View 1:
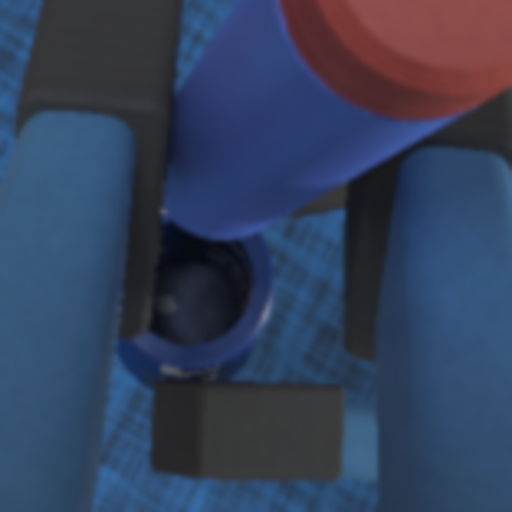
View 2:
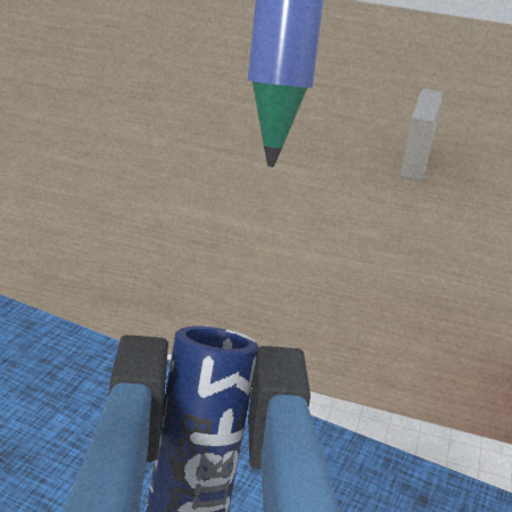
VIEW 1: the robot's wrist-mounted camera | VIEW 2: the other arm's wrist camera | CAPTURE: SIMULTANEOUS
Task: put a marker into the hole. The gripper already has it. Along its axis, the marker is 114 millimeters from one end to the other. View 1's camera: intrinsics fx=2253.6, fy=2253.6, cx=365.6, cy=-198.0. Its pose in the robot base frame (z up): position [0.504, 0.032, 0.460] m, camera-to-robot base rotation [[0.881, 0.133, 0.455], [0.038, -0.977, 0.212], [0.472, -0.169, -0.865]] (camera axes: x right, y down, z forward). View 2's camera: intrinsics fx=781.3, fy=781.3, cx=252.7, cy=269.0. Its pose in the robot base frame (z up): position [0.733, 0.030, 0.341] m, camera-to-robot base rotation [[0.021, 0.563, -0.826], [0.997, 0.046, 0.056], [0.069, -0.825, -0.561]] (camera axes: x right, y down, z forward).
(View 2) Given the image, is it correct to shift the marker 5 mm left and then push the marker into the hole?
Not yet. Tilt the marker's back end 4° right and 5° away from the camera, pivoting on its leading end. Then make that move, and guide it straight in.
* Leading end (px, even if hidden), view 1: (205, 178)
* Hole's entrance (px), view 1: (190, 280)
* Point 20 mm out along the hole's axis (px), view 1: (193, 255)
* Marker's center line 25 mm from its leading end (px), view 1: (235, 150)
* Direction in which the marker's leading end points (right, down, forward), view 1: [-0.16, 0.25, 0.95]
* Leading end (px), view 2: (270, 166)
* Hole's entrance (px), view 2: (217, 338)
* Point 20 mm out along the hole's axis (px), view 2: (233, 246)
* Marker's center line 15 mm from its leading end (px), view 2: (279, 91)
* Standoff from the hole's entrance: 38 mm
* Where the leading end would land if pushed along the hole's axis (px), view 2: (239, 342)
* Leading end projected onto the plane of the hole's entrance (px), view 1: (197, 236)
